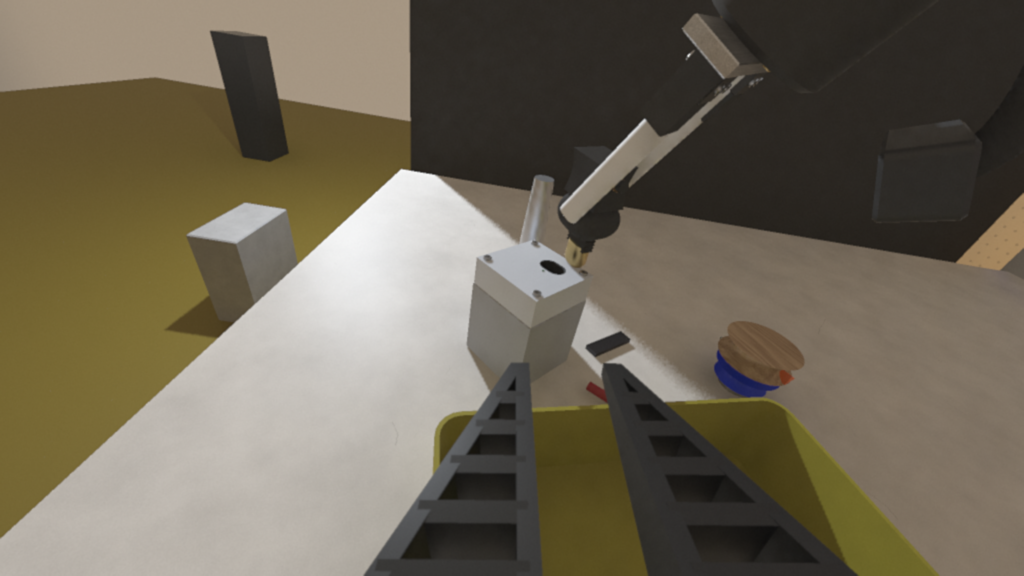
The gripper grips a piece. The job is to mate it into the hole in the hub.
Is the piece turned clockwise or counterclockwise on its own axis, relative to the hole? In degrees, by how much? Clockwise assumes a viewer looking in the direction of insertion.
clockwise, 16°
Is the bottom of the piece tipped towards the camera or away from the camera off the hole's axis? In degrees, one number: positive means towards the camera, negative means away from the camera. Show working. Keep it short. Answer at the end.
Bottom at (574, 262)
50 mm back along its center line: (591, 202)
If it were straight, that would be at (591, 200)
The difference has a component of 2.3 px towards the camera
At about 0.49 px/mm, that's 2.3 / 0.49 = 4.7 mm
Its rear end leans asin(4.7 / 50) = 5° that way, so its bottom points away from the camera
Answer: -5
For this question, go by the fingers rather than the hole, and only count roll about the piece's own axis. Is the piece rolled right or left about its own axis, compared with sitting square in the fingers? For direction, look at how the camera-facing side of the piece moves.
left
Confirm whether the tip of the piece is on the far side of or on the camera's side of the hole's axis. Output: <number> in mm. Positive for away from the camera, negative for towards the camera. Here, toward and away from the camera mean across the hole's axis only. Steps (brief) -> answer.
Bottom at (574, 262), hole at (552, 267)
Gap along the axis ≈ 0.8 mm
Pushed straight in, it lands at (573, 262)
Its miss has a component of 9.3 px away from the camera
Scale that way ≈ 0.64 px/mm
Offset = 9.3 / 0.64 = 14.5 mm
Answer: 14.5
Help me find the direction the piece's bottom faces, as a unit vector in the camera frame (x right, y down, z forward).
[-0.13, 0.76, 0.64]
